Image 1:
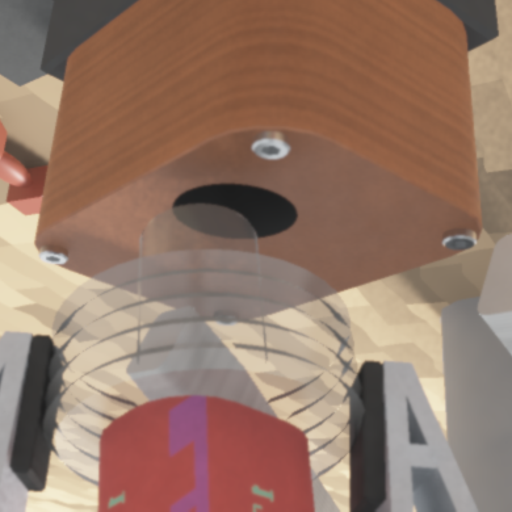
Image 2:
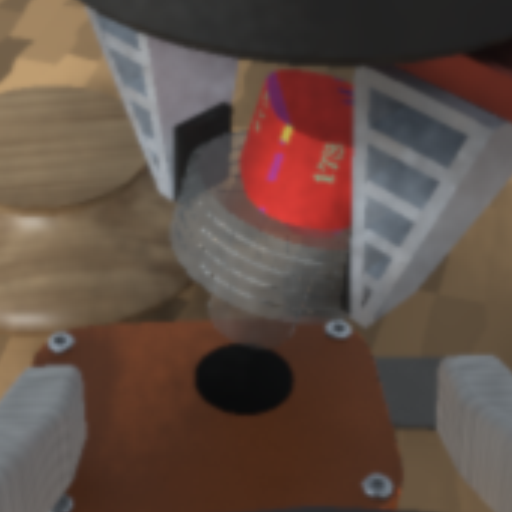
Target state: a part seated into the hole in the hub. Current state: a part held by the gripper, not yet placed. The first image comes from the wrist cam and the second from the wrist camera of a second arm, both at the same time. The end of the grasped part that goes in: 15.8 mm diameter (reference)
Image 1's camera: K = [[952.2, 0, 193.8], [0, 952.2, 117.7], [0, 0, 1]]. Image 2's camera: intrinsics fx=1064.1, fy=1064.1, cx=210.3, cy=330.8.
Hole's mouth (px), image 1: [234, 212]
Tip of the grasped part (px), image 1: [198, 238]
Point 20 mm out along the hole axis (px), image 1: [225, 349]
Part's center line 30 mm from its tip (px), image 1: [205, 454]
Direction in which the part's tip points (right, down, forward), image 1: [-0.02, -0.72, 0.70]
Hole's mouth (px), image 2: [244, 378]
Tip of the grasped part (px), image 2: [250, 320]
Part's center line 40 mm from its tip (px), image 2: [319, 126]
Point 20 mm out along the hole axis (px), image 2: [249, 294]
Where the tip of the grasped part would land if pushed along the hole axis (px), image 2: [248, 348]
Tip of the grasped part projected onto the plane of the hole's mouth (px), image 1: [202, 191]

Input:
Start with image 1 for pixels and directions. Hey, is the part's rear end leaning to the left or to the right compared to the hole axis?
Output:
Right

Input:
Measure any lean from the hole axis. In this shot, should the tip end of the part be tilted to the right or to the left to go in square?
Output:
It should be tilted to the right.

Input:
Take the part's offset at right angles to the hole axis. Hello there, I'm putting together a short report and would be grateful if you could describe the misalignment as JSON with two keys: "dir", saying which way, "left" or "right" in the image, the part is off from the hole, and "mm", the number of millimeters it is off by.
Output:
{"dir": "left", "mm": 4.7}

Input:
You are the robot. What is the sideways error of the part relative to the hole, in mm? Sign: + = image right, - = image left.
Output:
-4.7 mm

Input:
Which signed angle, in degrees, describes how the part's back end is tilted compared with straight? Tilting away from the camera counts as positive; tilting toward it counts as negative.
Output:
-13°

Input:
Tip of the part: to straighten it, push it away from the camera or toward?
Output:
Toward

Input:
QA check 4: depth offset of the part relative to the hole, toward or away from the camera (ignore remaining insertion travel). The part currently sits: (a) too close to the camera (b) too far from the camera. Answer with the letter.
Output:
a

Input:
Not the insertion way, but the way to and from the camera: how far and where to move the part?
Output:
5.8 mm farther from the camera

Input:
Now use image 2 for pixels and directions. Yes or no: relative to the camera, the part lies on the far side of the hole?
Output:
Yes
